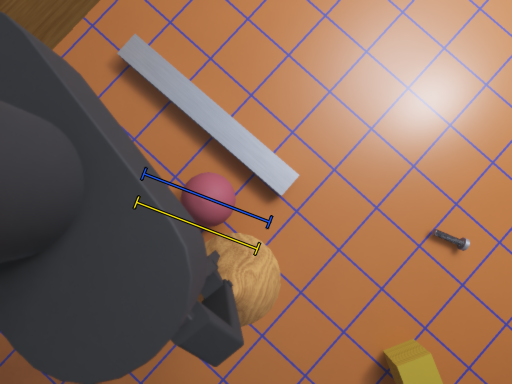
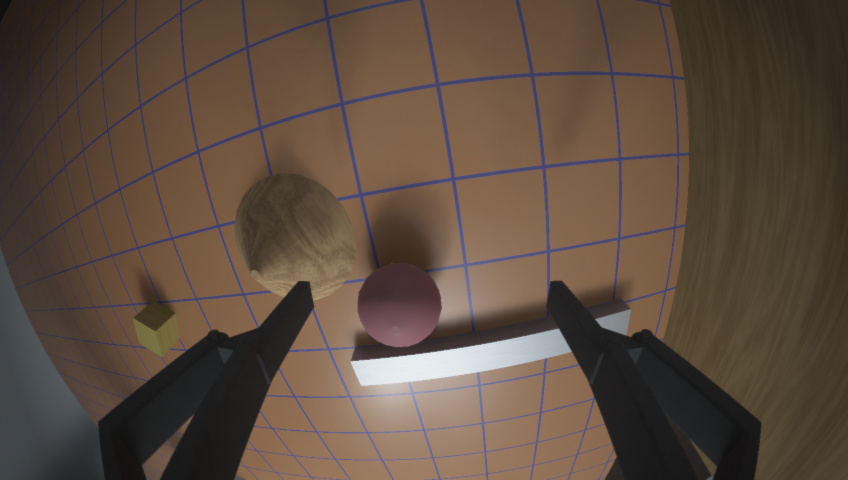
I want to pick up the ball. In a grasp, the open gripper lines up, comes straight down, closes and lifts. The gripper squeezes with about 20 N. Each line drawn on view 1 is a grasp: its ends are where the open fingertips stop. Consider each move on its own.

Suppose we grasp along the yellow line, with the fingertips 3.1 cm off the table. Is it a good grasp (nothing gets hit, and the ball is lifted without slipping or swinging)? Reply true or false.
false

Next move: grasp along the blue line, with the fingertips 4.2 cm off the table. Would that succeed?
No.

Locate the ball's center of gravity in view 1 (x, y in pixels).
(208, 199)
